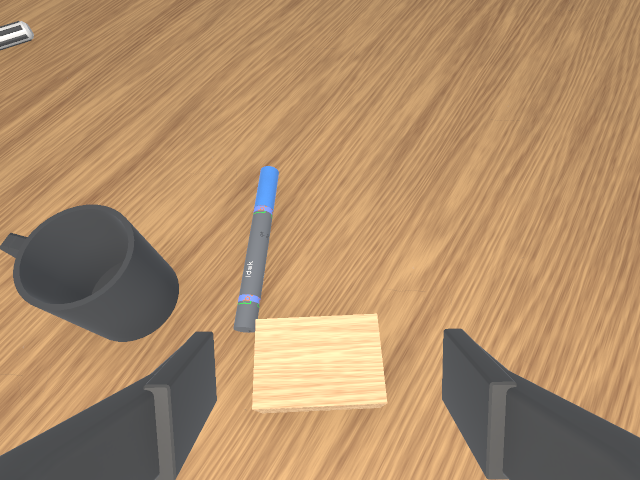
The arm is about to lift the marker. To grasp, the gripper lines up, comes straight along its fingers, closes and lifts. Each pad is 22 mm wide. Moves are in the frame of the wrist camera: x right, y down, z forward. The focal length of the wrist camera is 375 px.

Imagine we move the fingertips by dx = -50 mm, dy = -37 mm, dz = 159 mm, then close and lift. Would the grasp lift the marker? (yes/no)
no

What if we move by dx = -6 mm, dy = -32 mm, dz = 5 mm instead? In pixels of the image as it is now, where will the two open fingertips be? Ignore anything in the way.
(201, 268) and (418, 265)

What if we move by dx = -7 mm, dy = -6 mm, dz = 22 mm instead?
(212, 331) and (404, 329)
